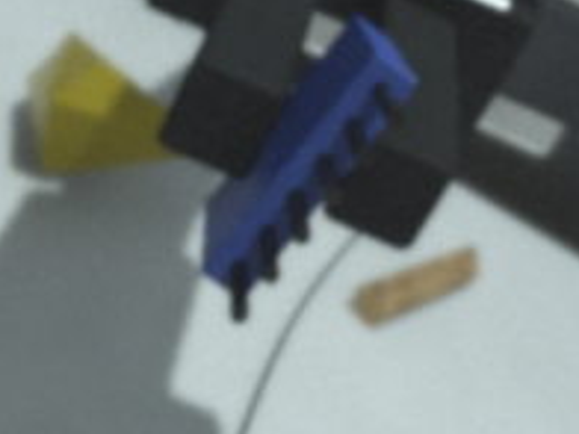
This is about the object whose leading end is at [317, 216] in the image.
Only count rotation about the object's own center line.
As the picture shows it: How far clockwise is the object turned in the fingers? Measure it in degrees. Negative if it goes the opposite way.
13

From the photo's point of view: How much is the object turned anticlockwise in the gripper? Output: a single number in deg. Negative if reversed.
-13

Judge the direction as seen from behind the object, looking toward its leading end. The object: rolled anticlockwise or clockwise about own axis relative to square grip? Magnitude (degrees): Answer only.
13° anticlockwise

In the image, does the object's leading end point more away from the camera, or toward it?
toward

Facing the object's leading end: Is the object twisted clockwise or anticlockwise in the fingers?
clockwise
